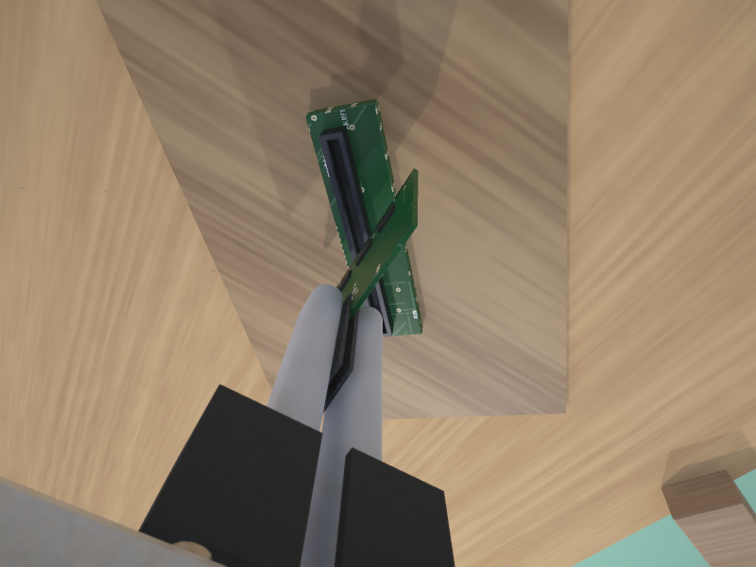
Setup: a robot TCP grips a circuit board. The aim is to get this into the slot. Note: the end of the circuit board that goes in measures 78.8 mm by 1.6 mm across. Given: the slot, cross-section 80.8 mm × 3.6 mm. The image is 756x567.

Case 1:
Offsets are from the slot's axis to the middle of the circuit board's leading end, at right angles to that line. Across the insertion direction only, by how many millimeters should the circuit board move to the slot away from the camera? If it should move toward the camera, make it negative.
-1.5 mm
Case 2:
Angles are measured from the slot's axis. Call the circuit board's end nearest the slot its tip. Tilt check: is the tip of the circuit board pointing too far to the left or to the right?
left
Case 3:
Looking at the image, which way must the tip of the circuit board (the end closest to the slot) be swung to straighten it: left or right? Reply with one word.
right
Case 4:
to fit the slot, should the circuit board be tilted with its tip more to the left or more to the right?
right
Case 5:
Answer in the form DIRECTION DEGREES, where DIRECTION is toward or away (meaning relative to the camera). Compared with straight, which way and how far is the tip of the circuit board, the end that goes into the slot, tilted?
away 4.6
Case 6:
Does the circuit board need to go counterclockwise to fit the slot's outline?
Yes
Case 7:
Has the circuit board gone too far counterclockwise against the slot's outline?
No
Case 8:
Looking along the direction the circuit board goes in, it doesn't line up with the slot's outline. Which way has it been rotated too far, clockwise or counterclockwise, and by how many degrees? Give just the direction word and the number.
clockwise 42.1
